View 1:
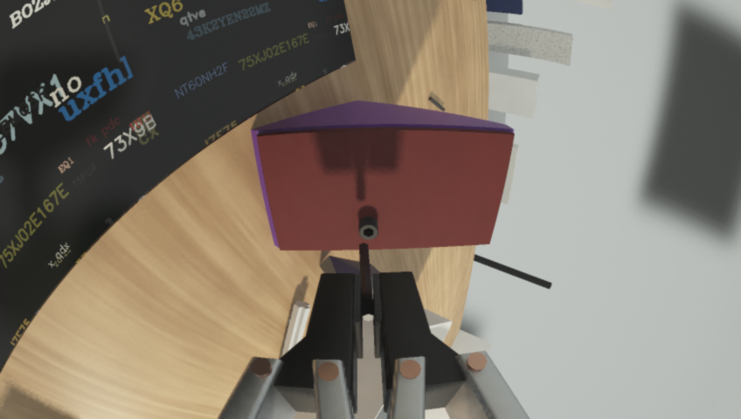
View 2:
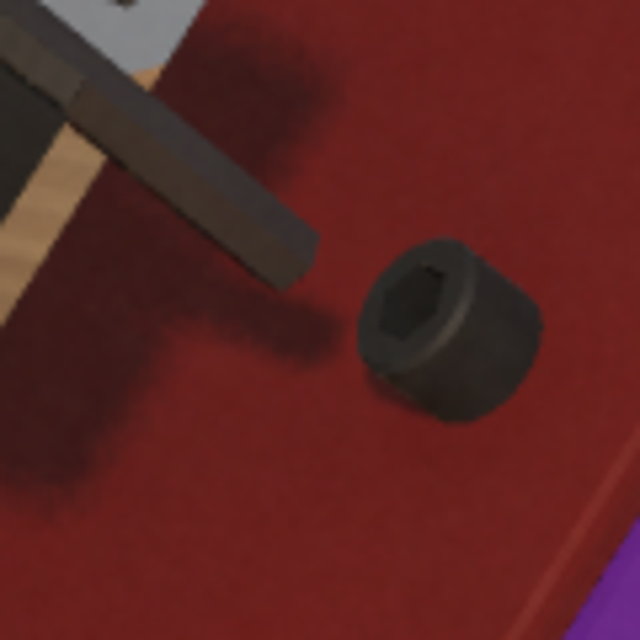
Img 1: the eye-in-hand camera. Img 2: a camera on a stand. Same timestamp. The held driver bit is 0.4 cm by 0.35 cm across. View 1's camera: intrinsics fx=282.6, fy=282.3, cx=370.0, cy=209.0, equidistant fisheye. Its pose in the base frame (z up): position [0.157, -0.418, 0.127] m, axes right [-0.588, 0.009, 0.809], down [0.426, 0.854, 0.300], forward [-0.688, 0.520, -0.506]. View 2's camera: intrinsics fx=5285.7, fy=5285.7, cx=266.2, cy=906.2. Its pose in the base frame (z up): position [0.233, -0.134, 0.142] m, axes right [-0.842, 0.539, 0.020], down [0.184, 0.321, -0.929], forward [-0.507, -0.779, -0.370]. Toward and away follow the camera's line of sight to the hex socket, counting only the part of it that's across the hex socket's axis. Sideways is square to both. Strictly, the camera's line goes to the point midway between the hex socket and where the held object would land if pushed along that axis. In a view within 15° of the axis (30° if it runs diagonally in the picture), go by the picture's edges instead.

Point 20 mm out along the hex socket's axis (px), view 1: (369, 266)
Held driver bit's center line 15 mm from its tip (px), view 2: (96, 98)
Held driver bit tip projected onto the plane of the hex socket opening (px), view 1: (363, 233)
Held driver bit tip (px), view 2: (293, 261)
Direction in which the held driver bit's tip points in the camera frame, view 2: [0.64, 0.45, 0.62]
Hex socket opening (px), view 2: (411, 302)
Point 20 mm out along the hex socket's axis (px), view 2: (150, 100)

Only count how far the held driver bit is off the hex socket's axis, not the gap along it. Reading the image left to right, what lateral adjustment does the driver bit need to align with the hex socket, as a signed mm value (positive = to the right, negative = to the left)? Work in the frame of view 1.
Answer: +2.1 mm

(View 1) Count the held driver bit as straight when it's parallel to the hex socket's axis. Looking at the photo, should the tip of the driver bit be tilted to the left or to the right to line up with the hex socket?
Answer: To the right.

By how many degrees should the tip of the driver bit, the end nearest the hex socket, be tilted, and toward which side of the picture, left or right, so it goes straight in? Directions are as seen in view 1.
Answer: 1.8° to the right
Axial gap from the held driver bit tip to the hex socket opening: 8.0 mm

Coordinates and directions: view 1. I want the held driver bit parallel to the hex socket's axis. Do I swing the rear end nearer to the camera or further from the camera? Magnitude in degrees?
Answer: Further, 0.5 degrees
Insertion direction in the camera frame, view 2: [0.65, 0.42, 0.63]
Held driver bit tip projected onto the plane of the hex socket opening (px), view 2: (395, 339)
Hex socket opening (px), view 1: (368, 232)
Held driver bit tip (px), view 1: (363, 246)
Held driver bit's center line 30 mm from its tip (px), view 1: (367, 307)
